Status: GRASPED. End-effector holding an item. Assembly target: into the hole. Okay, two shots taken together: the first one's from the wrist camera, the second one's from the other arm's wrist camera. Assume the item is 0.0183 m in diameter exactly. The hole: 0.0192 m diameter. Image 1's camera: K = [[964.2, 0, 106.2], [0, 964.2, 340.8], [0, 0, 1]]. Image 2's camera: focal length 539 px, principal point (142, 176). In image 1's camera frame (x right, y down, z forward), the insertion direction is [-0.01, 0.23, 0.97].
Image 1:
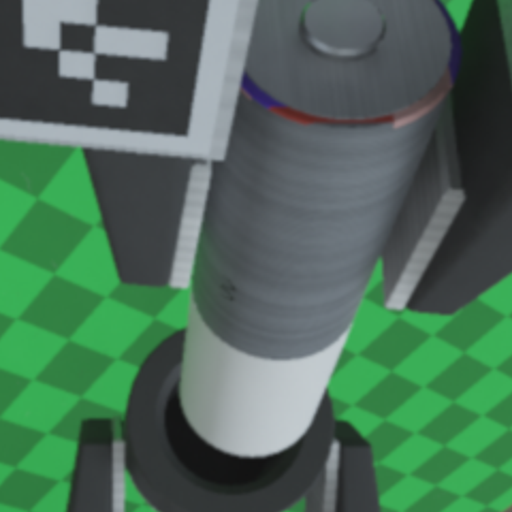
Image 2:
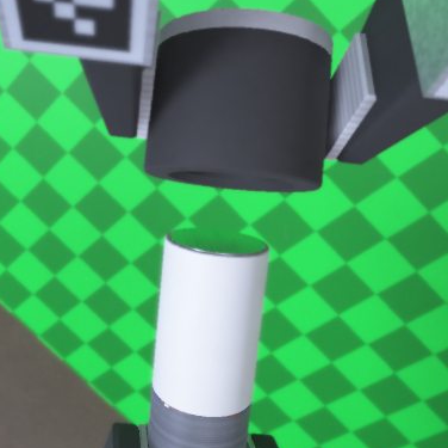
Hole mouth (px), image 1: (230, 418)
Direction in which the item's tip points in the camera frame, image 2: [0.08, -0.99, -0.15]
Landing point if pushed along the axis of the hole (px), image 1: (236, 406)
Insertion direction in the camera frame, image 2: [0.11, -0.99, 0.10]
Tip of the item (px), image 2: (217, 239)
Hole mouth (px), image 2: (230, 181)
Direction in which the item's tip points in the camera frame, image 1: [0.02, 0.47, 0.88]

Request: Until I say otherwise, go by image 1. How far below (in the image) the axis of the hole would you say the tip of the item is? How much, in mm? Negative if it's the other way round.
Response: -1.8
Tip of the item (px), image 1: (247, 393)

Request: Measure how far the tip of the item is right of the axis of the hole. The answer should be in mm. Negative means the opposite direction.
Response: +1.0

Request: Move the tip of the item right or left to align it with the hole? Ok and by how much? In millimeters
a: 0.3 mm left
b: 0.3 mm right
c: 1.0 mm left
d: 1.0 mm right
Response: c
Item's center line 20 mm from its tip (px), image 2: (206, 346)

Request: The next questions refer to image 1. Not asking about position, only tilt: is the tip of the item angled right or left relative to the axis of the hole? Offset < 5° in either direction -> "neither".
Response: neither

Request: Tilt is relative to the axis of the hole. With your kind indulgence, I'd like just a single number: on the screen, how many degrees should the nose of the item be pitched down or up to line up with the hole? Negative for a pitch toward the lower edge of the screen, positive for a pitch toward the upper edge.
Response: +15°

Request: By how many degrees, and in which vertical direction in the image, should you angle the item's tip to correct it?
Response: 15° up
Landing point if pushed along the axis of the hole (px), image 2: (222, 181)
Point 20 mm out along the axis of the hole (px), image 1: (252, 394)
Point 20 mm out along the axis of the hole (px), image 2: (218, 297)
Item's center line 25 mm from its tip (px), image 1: (271, 300)
